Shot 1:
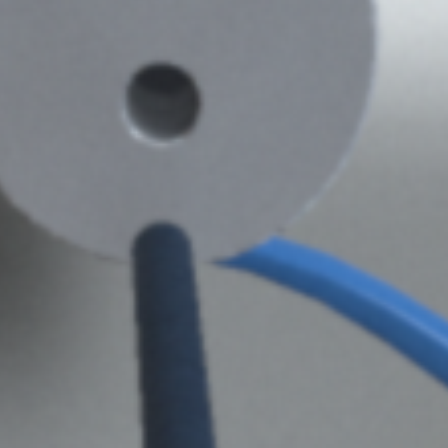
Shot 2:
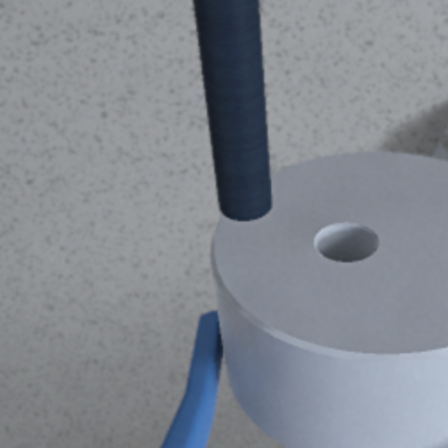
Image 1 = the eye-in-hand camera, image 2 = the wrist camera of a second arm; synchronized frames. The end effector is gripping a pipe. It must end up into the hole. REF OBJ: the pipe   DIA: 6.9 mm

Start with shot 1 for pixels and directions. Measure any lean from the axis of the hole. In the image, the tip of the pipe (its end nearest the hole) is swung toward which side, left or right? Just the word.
left
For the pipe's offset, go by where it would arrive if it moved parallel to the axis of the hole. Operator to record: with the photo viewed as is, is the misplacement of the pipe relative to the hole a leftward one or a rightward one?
Rightward
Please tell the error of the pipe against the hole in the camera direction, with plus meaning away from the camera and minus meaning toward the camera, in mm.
+13.3 mm
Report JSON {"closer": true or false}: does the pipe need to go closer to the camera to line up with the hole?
{"closer": true}
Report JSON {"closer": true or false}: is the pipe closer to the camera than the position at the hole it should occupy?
{"closer": false}
